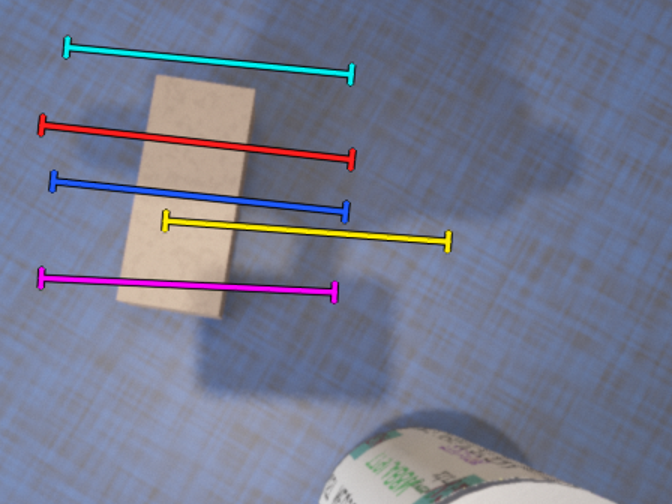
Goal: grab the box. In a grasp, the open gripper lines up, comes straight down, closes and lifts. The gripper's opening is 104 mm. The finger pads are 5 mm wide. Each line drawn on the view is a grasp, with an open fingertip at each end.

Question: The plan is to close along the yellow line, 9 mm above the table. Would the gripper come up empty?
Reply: Yes.
